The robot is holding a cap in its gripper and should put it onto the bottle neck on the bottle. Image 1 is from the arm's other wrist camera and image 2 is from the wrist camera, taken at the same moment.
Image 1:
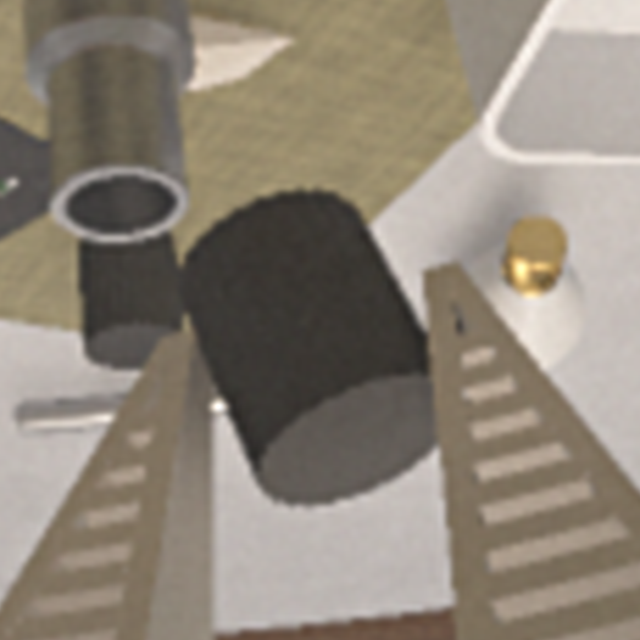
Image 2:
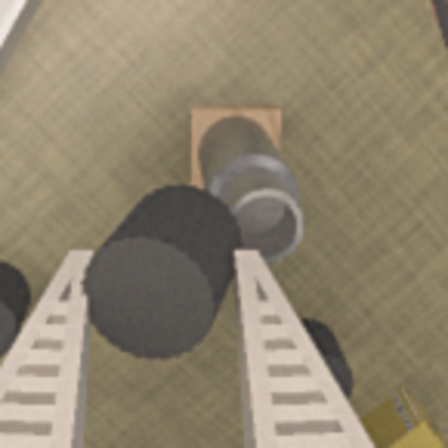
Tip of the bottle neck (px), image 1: [120, 206]
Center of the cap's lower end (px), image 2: [184, 239]
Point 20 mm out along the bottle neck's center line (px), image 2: [278, 262]

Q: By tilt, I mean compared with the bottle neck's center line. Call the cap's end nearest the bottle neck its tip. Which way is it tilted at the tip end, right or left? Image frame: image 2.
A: right

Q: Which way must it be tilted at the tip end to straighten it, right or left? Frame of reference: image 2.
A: left

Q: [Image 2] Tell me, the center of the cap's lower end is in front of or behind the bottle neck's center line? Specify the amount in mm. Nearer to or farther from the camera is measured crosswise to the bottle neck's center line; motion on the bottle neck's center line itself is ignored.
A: 5.4 mm in front
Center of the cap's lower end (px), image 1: [271, 259]
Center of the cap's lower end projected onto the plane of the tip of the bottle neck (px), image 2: [183, 221]
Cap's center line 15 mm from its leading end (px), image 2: [163, 273]
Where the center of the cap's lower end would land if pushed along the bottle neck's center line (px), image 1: [259, 176]
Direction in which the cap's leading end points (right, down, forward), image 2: [0.26, -0.27, 0.93]
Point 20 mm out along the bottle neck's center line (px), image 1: [133, 359]
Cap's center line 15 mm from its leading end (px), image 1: [321, 363]

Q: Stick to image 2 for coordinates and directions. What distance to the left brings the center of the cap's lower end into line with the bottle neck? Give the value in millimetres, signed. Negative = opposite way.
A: -15.9

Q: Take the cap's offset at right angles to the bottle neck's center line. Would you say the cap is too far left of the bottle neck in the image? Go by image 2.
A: Yes
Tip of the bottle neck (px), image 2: [264, 227]

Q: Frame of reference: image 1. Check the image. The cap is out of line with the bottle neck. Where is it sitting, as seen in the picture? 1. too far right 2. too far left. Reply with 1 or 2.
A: 1

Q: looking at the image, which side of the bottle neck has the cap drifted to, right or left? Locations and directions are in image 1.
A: right
